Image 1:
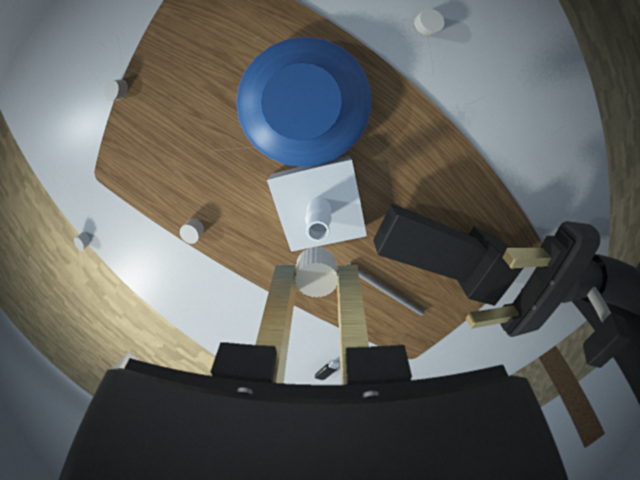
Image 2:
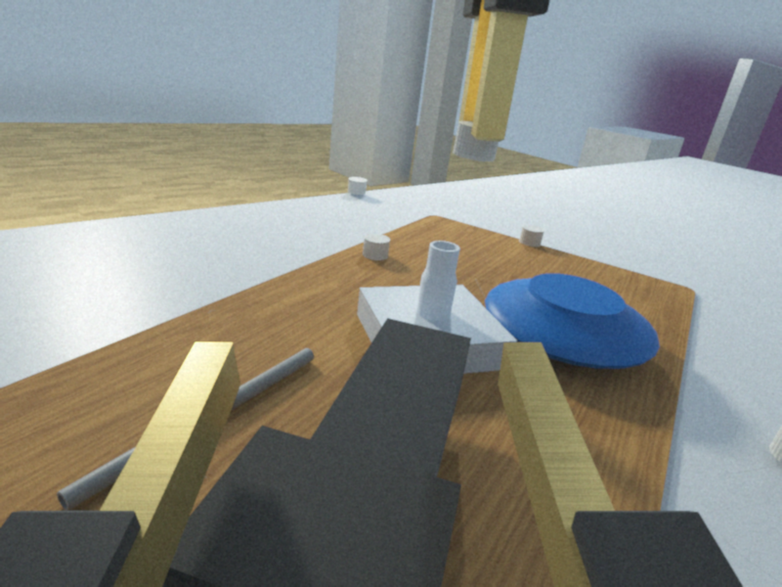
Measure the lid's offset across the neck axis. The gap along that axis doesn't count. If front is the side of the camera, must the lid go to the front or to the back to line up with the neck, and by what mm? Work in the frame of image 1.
To the back, 6.3 mm.
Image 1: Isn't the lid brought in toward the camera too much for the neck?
Yes
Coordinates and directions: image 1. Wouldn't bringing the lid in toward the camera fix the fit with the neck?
No
